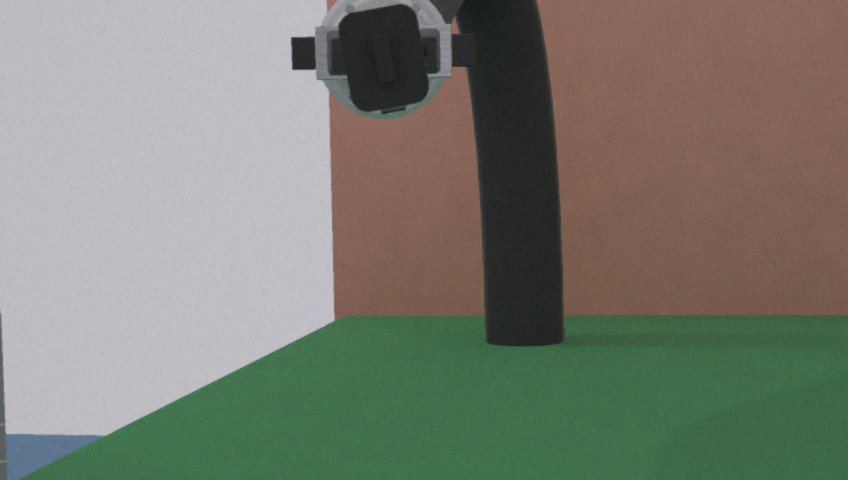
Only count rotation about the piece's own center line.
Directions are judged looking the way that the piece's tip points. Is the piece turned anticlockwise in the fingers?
no

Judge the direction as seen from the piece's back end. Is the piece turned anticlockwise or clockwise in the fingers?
clockwise

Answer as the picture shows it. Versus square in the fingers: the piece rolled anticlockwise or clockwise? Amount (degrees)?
anticlockwise, 9°

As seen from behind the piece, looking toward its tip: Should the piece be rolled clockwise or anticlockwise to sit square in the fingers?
anticlockwise
